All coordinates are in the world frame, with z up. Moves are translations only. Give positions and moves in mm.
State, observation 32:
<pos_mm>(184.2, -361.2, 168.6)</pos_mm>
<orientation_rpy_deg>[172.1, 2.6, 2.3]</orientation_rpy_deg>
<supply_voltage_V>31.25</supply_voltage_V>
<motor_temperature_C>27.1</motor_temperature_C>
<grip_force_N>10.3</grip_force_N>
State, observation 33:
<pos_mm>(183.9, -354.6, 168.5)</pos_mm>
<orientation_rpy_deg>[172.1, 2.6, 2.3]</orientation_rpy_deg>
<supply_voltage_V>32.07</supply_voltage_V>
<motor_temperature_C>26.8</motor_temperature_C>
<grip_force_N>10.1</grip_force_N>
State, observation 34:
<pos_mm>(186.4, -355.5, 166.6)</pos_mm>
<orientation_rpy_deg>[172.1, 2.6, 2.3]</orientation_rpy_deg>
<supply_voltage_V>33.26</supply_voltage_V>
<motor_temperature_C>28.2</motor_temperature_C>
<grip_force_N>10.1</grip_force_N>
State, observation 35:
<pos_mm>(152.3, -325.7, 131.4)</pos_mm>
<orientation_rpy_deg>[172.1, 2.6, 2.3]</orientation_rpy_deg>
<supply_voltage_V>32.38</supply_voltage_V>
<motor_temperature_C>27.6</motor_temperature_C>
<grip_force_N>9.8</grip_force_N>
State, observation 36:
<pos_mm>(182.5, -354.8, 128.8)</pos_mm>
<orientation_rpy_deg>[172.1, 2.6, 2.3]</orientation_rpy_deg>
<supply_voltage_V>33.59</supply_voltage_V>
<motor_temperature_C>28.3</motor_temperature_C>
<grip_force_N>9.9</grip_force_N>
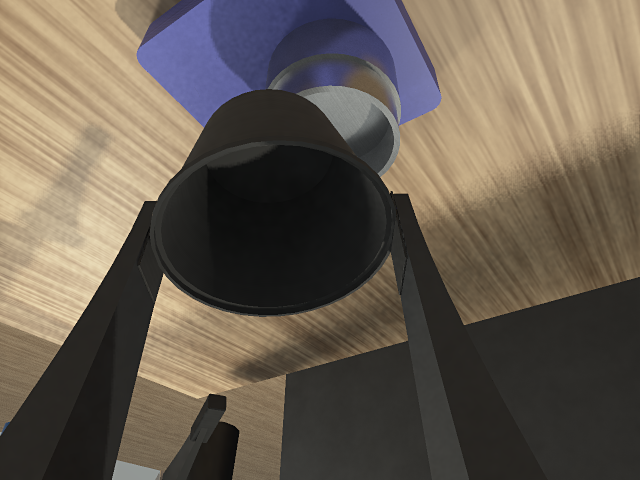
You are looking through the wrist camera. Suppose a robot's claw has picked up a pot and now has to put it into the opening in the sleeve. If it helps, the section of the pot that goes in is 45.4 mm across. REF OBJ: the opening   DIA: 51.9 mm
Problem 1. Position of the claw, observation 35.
(152.3, -325.7, 131.4)

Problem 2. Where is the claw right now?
(182.5, -354.8, 128.8)

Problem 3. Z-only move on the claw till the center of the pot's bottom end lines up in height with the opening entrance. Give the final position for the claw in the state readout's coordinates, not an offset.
(182.5, -354.8, 98.7)

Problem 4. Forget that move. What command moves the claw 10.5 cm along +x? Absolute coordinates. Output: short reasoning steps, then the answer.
Now at (182.5, -354.8, 128.8)
Move by (105.0, 0.0, 0.0)
x: 182.5 + 105.0 = 287.5
y: -354.8 + 0.0 = -354.8
z: 128.8 + 0.0 = 128.8
So: (287.5, -354.8, 128.8)
